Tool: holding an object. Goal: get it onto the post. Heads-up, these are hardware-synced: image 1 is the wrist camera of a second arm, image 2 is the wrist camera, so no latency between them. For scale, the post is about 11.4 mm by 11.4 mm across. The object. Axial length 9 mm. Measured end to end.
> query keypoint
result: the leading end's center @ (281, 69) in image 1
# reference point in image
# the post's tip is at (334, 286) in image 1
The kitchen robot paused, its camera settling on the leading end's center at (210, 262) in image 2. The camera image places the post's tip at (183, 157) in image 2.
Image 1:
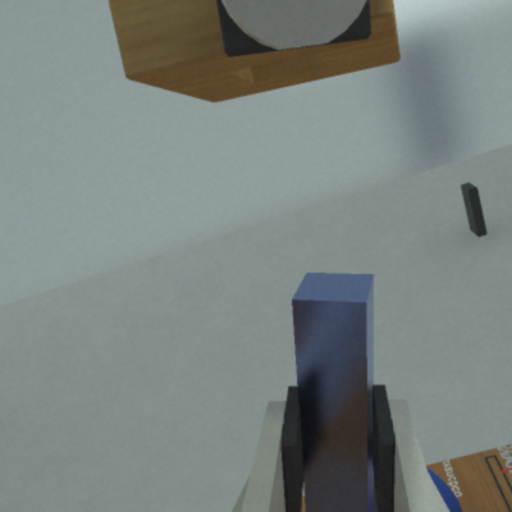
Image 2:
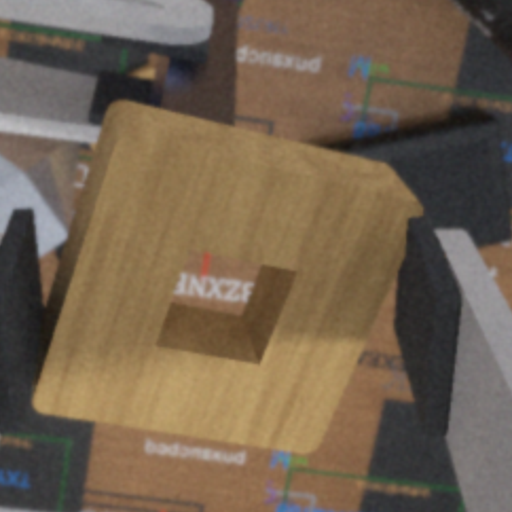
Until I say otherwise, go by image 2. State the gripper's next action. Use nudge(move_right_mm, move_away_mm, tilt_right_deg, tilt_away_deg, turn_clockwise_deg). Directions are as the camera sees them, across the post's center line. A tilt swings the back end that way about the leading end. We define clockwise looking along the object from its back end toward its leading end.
nudge(-4.5, 6.1, -12, 6, 2)

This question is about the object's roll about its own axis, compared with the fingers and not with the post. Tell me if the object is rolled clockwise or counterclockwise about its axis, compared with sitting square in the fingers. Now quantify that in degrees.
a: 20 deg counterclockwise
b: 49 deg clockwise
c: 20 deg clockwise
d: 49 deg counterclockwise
c
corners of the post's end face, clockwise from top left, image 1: (306, 272), (374, 274), (366, 302), (291, 299)
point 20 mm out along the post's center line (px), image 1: (330, 158)
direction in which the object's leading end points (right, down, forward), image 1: [0.17, 0.96, 0.21]
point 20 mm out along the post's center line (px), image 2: (173, 238)
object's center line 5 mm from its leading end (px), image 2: (218, 287)
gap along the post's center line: 32 mm
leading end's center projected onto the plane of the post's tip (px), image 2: (218, 123)
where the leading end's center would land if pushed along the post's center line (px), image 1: (294, 278)

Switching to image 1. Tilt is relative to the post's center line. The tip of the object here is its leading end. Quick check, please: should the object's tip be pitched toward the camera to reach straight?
No

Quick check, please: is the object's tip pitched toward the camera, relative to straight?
Yes
